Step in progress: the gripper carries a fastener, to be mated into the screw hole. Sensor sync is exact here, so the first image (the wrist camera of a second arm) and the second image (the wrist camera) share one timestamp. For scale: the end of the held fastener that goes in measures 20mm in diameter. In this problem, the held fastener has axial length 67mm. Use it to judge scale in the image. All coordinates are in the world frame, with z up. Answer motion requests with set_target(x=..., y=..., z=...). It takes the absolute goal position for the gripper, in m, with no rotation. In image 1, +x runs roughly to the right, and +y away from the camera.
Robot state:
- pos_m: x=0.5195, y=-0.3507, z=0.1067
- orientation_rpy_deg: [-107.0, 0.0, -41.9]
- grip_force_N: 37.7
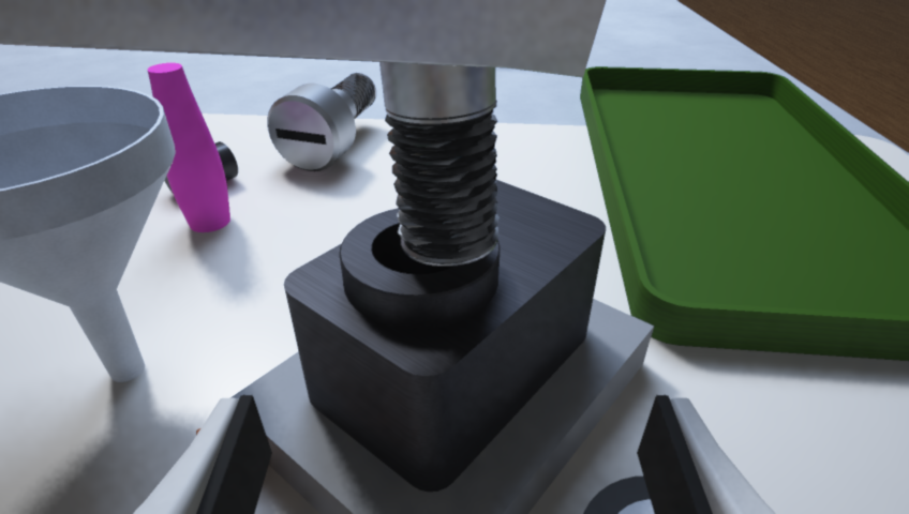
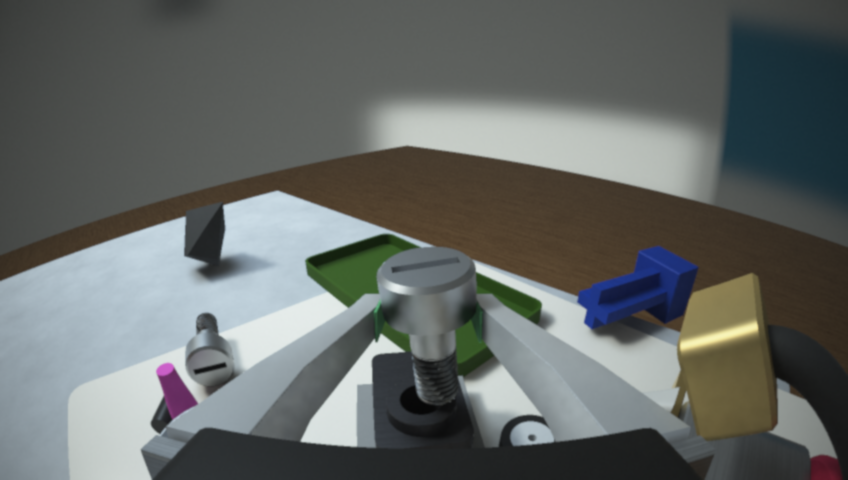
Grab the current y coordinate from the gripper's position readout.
-0.3507
